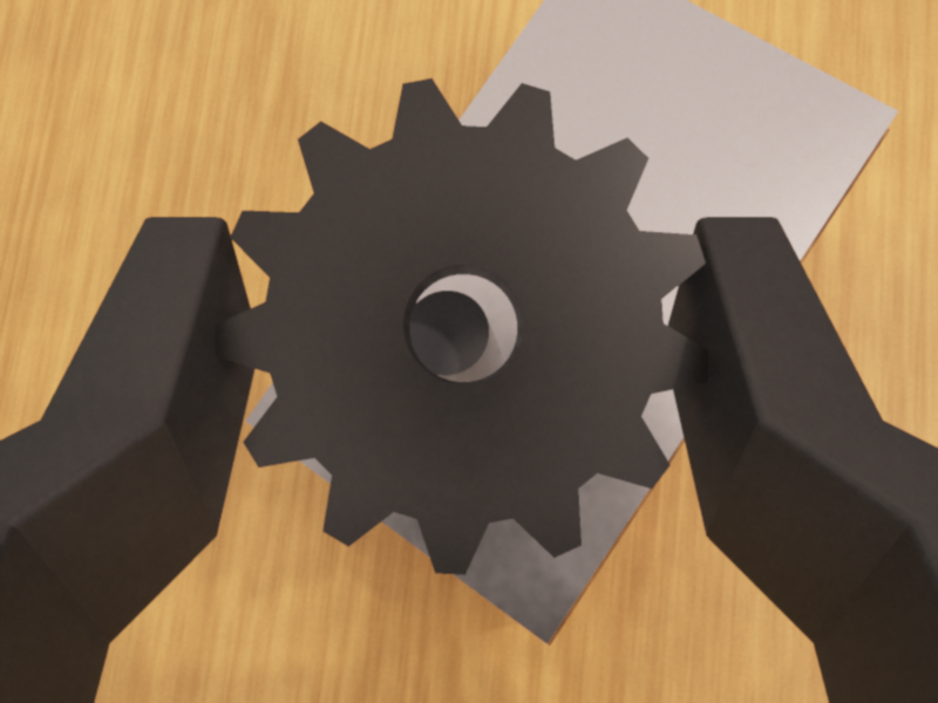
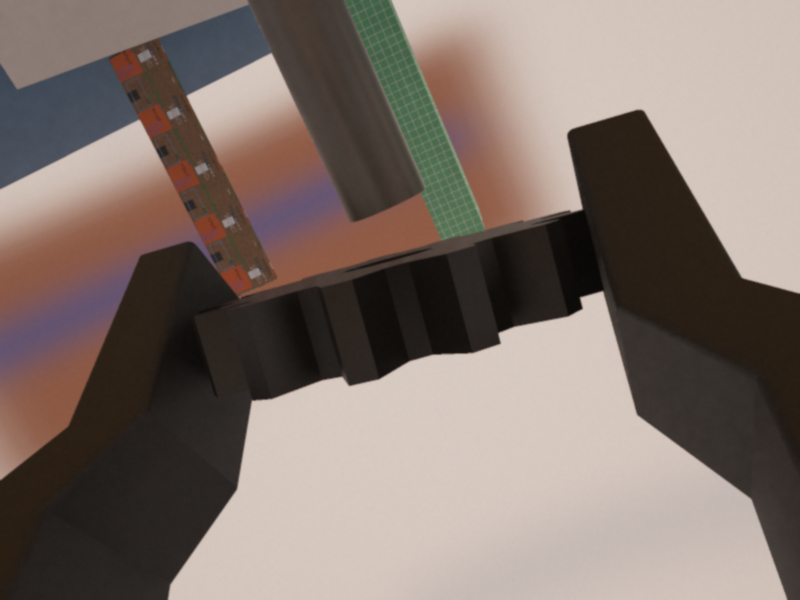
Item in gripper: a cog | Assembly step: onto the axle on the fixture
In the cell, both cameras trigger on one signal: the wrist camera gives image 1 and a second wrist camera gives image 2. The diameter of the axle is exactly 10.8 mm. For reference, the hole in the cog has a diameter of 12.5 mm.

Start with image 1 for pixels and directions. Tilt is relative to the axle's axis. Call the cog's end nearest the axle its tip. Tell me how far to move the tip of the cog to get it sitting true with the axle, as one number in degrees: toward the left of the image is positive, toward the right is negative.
-7°

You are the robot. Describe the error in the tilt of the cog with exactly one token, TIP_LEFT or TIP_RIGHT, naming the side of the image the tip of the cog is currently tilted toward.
TIP_LEFT

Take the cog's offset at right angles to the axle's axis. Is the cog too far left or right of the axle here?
right

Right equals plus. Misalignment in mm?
3 mm

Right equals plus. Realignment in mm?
-3 mm

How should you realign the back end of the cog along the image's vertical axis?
Tilt it up

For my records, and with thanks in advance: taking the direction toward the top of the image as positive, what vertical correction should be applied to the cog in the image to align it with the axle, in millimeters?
+1 mm

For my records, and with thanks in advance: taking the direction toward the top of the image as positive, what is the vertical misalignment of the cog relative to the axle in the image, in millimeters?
-1 mm
